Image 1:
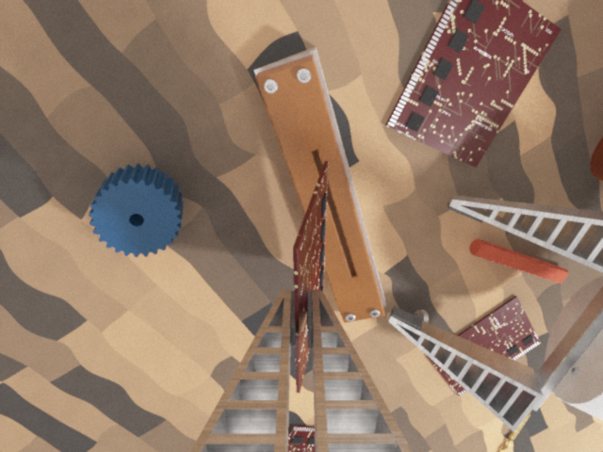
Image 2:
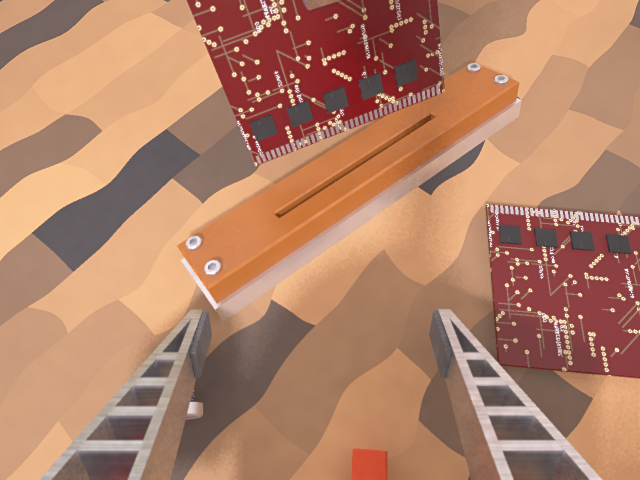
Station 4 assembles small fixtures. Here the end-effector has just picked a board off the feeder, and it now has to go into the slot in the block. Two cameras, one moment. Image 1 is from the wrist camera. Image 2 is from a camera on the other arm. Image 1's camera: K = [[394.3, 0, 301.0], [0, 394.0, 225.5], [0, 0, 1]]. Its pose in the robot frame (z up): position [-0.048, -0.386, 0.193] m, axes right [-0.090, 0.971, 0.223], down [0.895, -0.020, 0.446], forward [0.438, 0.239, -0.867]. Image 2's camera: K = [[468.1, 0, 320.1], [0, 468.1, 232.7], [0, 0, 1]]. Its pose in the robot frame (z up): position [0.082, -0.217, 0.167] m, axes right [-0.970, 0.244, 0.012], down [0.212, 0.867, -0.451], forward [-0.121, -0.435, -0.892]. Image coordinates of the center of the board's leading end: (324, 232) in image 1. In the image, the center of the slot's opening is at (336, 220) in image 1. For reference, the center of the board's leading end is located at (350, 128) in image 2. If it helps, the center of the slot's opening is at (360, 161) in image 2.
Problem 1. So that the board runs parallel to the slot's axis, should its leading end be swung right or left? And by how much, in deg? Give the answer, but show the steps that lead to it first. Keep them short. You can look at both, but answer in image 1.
Leading end at (324, 232)
50 mm back along its center line: (304, 303)
If it were straight, that would be at (323, 301)
The difference has a component of 19.0 px left
At about 2.5 px/mm, that's 19.0 / 2.5 = 7.6 mm
Its tail end leans asin(7.6 / 50) = 9° that way, so its leading end points right
Answer: Left, 9°
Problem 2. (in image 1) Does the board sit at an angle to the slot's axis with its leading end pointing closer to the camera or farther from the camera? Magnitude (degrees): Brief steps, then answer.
Leading end at (324, 232)
50 mm back along its center line: (304, 303)
If it were straight, that would be at (323, 301)
The difference has a component of 3.0 px farther from the camera
At about 1.85 px/mm, that's 3.0 / 1.85 = 1.6 mm
Its tail end leans asin(1.6 / 50) = 2° that way, so its leading end points closer to the camera
Answer: Closer, 2°
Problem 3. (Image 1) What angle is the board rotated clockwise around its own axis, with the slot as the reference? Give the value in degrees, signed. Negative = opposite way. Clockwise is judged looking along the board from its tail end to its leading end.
18
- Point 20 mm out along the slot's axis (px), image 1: (336, 241)
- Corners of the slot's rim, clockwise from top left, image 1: (311, 152), (317, 151), (356, 275), (351, 276)
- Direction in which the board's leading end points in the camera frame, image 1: [0.20, -0.56, 0.80]
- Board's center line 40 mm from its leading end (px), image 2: (325, 23)
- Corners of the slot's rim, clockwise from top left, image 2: (275, 212), (430, 112), (435, 115), (279, 216)
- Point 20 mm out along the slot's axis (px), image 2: (354, 119)
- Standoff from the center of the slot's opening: 12.2 mm
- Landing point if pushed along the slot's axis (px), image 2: (354, 152)
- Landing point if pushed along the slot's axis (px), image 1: (324, 219)
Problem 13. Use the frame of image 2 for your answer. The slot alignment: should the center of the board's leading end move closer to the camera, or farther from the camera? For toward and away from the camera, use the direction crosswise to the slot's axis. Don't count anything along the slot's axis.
Closer
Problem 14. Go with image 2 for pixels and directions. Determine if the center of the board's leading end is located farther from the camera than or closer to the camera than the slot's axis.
Farther
